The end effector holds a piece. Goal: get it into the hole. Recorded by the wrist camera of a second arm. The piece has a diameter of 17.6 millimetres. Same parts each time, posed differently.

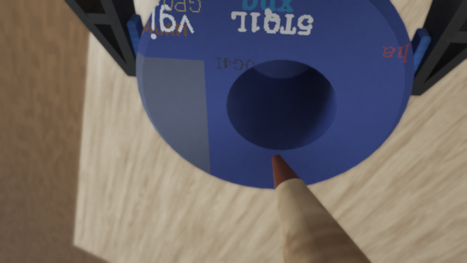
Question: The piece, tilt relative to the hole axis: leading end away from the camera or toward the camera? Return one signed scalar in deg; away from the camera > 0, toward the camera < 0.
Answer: -9

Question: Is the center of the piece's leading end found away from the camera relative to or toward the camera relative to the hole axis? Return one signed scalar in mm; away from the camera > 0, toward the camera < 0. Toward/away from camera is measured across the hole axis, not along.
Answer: 1.9
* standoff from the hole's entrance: 13.4 mm

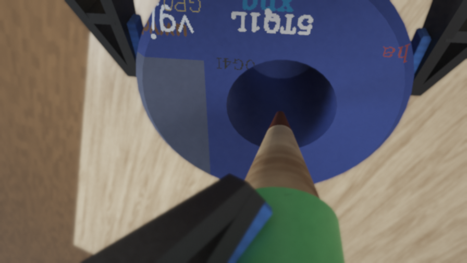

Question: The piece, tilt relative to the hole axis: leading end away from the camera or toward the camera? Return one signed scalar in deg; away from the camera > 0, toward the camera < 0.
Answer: 0

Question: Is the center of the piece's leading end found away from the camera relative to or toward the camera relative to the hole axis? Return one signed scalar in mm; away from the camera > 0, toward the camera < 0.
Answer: 0.0
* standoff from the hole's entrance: 1.8 mm
